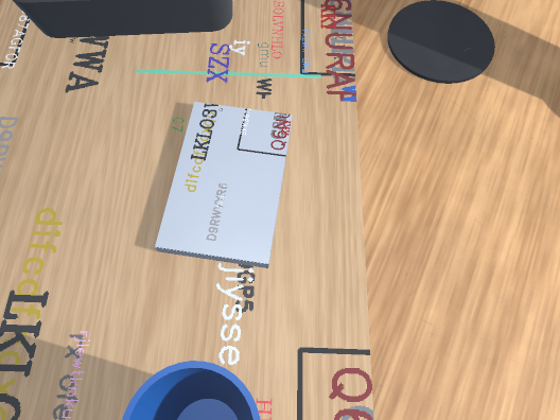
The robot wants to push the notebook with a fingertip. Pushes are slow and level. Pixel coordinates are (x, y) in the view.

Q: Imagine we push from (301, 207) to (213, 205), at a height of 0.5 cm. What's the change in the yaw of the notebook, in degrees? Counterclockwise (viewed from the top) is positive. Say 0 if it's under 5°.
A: -32
